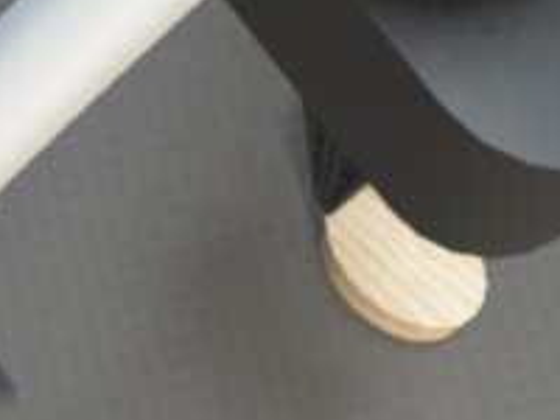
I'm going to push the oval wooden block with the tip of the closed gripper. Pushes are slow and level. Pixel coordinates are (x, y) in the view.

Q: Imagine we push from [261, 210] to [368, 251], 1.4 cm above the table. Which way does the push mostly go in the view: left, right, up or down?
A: right

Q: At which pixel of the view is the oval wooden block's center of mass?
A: [399, 260]

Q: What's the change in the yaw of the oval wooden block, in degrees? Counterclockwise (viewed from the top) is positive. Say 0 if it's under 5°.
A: 0
